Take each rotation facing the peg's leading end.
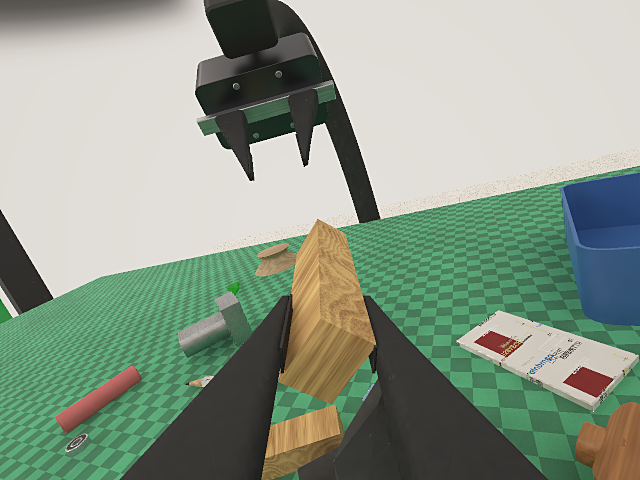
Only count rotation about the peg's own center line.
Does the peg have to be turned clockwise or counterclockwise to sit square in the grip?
clockwise
